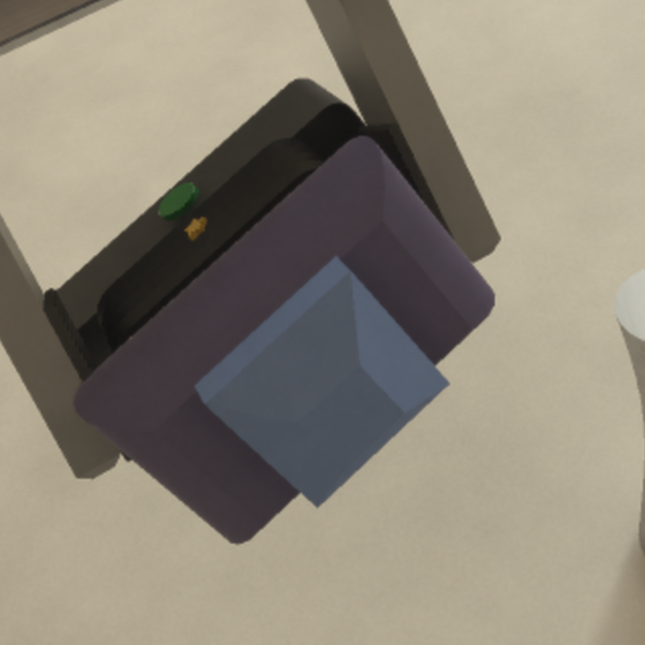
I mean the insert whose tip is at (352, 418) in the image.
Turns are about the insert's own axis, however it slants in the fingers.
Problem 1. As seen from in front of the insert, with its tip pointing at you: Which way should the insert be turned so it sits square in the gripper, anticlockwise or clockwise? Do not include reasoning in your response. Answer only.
Clockwise

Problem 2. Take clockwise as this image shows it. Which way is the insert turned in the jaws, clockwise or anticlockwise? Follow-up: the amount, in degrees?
Anticlockwise, 16 deg
